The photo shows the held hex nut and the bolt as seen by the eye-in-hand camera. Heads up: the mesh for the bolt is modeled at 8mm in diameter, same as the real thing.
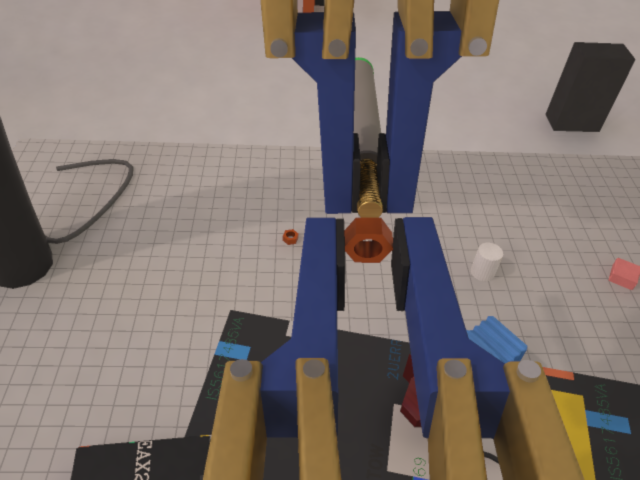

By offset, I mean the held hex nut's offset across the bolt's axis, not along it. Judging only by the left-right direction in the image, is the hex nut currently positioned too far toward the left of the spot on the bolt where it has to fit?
Yes

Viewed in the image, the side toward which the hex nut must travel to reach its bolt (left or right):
Right

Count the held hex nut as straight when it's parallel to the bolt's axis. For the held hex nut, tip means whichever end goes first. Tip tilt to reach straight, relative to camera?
7° away from the camera.

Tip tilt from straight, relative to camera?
7° toward the camera.
